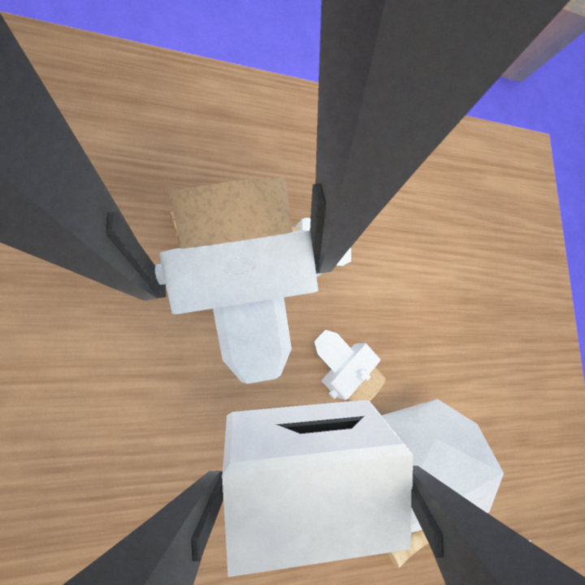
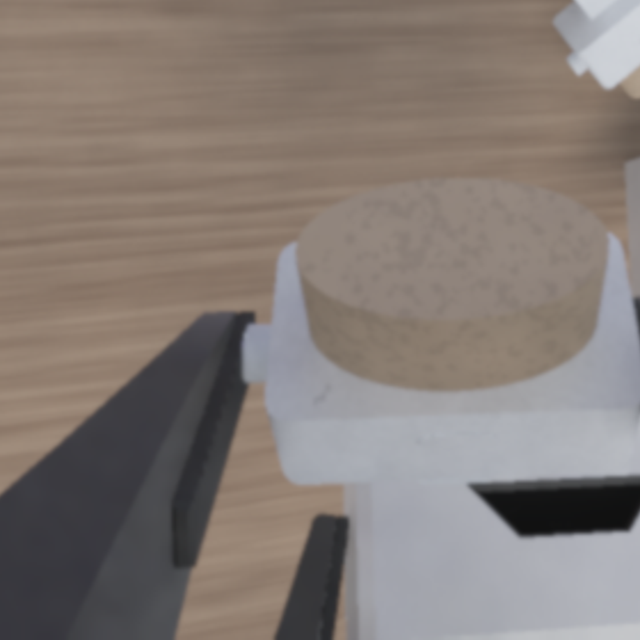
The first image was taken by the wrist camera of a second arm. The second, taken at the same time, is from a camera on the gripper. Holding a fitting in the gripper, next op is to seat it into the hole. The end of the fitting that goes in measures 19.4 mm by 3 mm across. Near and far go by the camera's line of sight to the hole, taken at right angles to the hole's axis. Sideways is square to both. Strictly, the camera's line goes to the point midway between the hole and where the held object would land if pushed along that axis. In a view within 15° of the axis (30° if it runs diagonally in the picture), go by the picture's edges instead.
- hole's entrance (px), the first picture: (323, 425)
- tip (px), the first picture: (261, 379)
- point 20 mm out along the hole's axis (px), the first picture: (322, 361)
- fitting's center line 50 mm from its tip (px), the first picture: (230, 196)
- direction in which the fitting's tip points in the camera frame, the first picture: [0.14, 0.97, 0.19]
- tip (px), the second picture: (455, 475)
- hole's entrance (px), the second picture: (570, 506)
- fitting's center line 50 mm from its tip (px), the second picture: (452, 260)
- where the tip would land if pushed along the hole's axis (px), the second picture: (440, 531)
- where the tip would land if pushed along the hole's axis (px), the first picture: (263, 435)
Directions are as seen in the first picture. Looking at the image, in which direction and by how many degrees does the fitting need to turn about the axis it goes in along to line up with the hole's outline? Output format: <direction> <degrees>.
counterclockwise 3
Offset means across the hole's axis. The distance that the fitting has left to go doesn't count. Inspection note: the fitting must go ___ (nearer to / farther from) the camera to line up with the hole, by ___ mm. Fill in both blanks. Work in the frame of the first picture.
Farther from, 5 mm
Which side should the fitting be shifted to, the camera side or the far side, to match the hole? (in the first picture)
The far side, 5 mm.
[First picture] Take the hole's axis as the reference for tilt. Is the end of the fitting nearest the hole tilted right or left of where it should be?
right
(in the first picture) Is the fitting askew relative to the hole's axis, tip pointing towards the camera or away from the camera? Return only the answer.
away
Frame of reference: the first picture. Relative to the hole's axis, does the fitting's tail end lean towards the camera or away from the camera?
towards
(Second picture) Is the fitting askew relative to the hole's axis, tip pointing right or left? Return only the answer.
right
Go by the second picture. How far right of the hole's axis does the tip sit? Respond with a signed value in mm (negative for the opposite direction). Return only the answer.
-15
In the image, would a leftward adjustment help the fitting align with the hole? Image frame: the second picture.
No
